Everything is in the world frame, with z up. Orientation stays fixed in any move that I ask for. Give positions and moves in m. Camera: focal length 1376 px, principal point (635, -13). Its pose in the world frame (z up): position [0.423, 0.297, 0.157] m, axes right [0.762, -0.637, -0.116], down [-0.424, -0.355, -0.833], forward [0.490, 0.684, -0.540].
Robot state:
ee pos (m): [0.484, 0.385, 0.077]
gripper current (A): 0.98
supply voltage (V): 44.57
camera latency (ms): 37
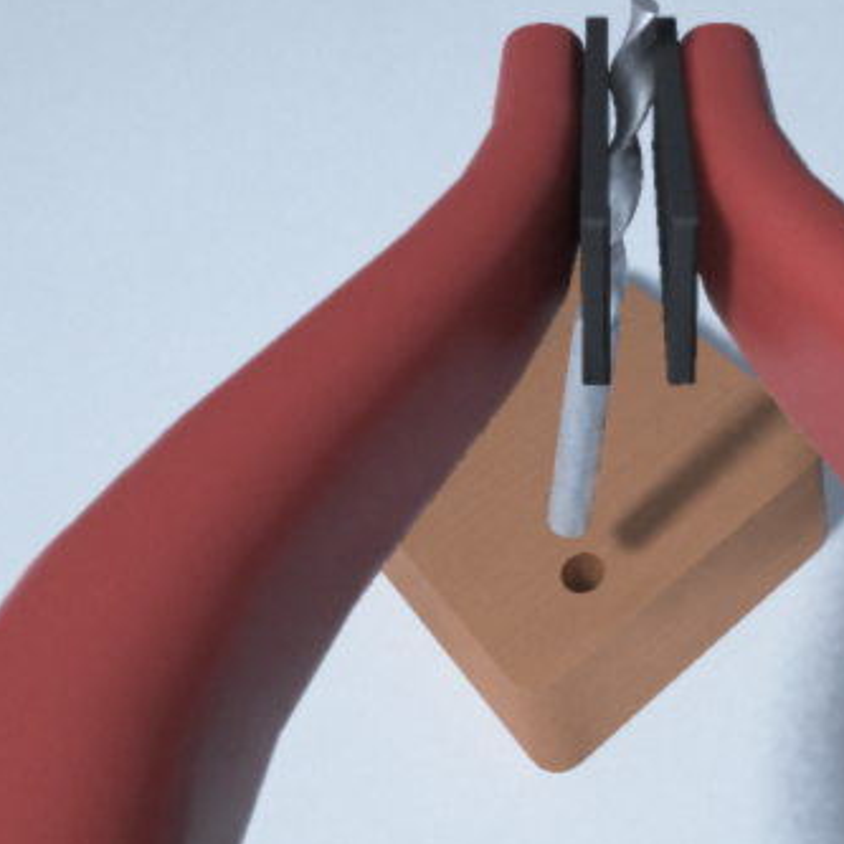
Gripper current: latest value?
0.98 A

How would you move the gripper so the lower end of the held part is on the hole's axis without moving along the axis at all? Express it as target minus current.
[0.001, 0.001, 0.000]
